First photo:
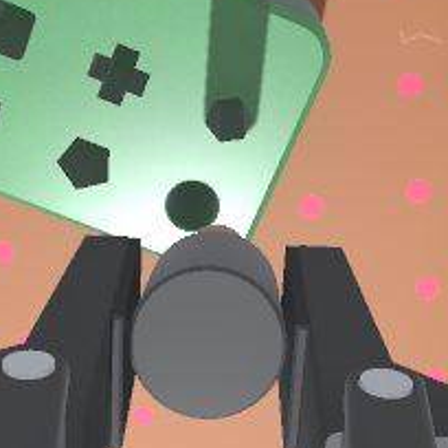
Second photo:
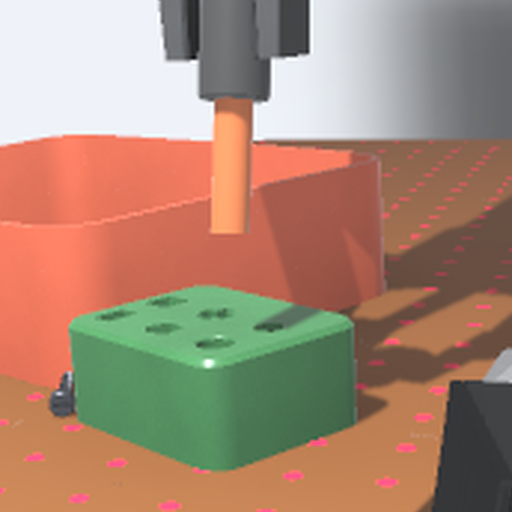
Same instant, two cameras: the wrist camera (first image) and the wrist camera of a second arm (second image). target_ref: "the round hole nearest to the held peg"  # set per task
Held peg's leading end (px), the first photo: (218, 253)
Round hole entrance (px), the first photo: (192, 206)
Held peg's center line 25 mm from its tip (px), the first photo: (214, 282)
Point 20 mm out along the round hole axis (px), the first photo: (188, 244)
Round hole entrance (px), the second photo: (215, 342)
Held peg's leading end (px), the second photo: (230, 233)
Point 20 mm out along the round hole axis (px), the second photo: (209, 265)
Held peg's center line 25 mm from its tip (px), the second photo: (232, 132)
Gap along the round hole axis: 28 mm
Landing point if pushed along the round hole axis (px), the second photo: (236, 342)
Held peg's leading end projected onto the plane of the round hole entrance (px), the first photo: (220, 197)

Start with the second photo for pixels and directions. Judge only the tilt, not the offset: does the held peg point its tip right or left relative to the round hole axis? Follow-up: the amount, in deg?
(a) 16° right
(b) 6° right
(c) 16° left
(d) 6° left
d

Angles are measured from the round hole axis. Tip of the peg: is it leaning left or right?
Left.

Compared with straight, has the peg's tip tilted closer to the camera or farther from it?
Closer to the camera.

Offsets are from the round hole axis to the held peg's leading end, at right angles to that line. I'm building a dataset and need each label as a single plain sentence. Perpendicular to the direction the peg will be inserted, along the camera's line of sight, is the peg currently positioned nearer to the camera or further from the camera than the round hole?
It is positioned nearer to the camera.

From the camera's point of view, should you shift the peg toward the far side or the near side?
The far side

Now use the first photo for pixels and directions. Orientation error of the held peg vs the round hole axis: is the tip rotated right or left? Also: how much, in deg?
1° right

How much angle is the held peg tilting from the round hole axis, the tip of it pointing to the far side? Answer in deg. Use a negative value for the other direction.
12

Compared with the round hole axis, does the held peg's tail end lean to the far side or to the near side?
Near side

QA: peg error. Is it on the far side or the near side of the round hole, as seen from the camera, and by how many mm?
Near side, 2 mm

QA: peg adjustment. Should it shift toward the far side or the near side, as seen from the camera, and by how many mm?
Far side, 2 mm
